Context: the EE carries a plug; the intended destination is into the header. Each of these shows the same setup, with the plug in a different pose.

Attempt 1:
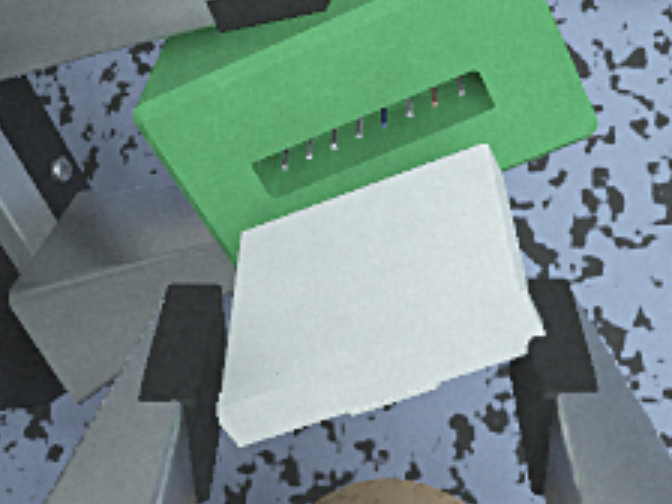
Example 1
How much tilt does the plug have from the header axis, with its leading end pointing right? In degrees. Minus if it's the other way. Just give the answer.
-1.5

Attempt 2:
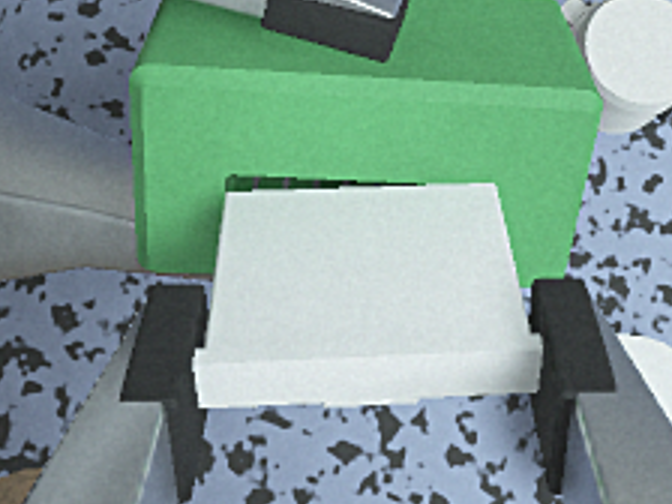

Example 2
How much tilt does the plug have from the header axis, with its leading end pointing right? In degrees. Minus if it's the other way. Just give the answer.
-1.3

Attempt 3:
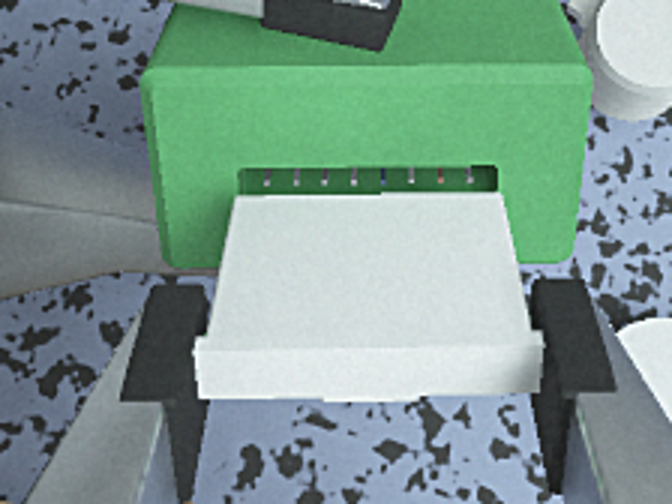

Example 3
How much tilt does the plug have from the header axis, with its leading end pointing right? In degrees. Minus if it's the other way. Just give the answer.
0.0
